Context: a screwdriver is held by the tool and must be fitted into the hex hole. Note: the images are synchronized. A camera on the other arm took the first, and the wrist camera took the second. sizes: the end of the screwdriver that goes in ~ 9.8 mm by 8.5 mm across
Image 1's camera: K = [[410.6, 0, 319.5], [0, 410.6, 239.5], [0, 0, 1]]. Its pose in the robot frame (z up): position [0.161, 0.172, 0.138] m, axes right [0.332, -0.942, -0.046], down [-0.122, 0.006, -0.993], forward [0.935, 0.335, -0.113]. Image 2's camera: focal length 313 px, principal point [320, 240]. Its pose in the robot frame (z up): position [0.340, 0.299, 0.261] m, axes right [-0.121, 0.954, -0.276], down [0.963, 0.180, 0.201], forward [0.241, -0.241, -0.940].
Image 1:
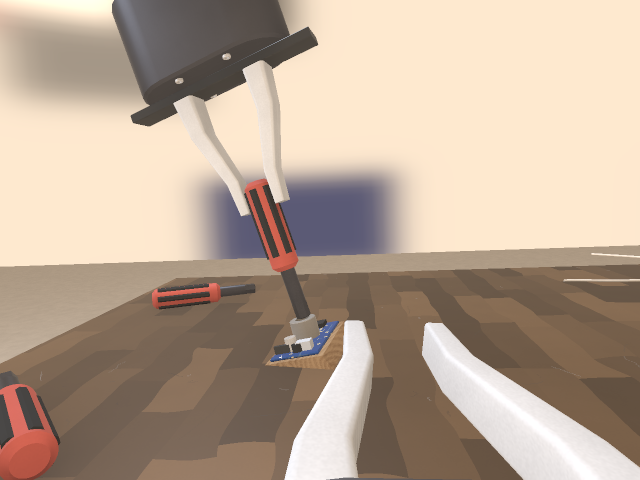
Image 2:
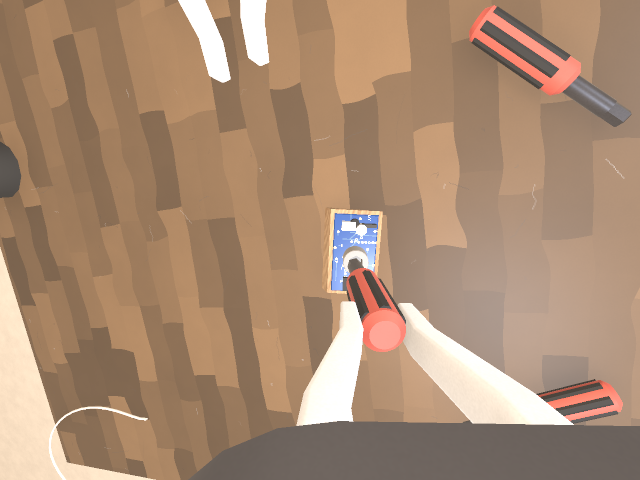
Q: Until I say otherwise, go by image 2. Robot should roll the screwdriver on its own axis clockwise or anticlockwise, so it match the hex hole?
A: anticlockwise

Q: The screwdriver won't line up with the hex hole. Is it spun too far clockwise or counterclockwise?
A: It's spun 12° too far clockwise.

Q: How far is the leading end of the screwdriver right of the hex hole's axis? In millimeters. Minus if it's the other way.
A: -1.3
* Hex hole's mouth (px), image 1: [302, 318]
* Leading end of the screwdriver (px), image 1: [304, 316]
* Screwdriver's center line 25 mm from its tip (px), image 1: [291, 281]
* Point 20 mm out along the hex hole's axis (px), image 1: [294, 289]
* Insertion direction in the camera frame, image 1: [0.26, 0.96, 0.05]
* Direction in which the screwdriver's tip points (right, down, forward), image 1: [0.33, 0.94, 0.04]
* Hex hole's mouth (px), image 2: [355, 262]
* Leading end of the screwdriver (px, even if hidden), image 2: [354, 264]
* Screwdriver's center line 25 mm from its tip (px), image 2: [359, 276]
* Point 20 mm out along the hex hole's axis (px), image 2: [357, 272]
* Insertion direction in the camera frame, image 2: [0.06, -0.22, 0.97]
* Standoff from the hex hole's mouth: 0.5 mm
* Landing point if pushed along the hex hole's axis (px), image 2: [354, 264]
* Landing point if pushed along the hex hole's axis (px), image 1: [304, 317]

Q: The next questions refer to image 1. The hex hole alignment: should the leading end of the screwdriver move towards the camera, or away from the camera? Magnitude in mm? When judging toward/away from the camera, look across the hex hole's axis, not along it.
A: 0.6 mm towards

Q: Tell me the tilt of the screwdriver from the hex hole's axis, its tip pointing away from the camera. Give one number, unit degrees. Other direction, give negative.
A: -1
